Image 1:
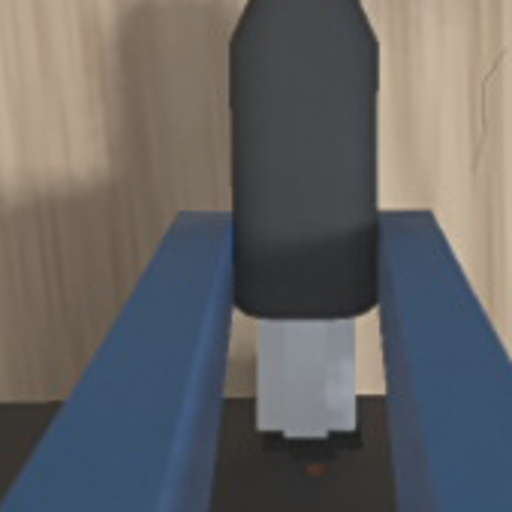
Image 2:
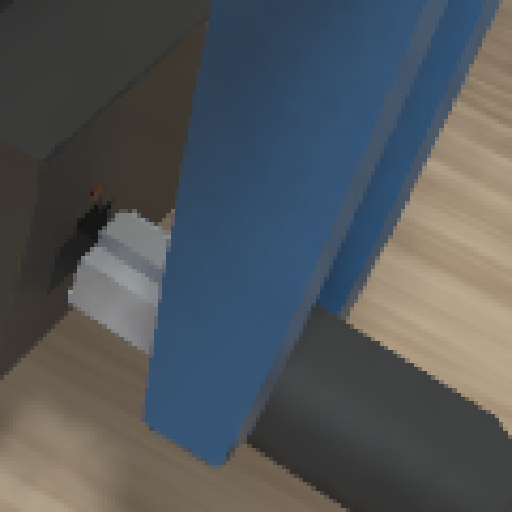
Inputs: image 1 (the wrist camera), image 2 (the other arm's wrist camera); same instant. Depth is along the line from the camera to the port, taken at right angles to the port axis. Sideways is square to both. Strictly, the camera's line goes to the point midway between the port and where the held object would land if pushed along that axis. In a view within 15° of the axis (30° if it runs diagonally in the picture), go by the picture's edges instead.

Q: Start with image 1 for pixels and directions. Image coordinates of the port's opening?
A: (312, 436)

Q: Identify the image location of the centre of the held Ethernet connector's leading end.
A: (306, 419)

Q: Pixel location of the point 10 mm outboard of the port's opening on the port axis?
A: (311, 361)

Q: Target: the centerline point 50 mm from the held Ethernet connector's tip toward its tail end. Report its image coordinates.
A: (303, 10)

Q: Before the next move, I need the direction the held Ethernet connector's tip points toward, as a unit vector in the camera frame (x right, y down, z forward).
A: [0.00, 0.98, 0.21]

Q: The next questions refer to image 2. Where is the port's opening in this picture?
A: (80, 247)

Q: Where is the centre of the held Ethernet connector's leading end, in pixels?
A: (98, 254)

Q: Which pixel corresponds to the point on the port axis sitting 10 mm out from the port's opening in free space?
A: (154, 290)

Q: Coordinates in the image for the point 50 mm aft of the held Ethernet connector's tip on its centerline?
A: (484, 503)

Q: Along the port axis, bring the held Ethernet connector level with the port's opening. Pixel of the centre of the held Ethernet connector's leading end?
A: (82, 245)

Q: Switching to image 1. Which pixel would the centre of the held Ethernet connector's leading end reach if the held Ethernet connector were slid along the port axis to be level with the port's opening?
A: (306, 435)

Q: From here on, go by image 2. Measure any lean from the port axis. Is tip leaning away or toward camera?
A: toward

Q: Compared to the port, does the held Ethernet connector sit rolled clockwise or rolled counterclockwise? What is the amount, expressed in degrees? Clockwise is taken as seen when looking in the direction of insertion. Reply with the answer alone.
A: clockwise, 2°

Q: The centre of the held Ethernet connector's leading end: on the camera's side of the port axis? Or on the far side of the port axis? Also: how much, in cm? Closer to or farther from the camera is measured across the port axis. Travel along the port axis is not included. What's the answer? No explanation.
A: far side, 0.07 cm

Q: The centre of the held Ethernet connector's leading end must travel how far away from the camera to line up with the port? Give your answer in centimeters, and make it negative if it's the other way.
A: -0.07

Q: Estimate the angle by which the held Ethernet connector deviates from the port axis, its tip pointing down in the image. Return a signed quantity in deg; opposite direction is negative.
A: -3

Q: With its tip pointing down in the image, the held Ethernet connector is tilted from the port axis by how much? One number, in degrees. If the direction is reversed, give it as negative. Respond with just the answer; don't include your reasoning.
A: -3

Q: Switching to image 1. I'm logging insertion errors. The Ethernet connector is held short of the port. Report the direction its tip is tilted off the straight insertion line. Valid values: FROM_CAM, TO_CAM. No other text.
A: TO_CAM

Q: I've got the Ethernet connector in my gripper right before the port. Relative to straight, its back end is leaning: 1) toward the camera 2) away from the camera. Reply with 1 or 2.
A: 2
